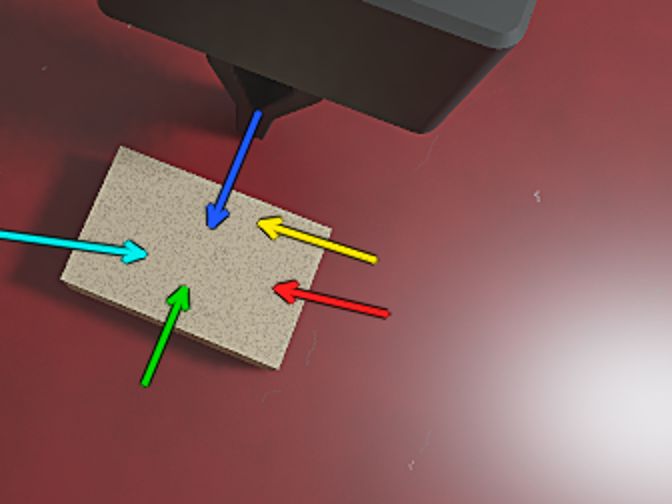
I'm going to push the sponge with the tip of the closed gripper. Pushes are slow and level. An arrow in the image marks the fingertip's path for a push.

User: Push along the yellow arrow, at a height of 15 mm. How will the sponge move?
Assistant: It slides, and turns counterclockwise by about 10° (seen from above).
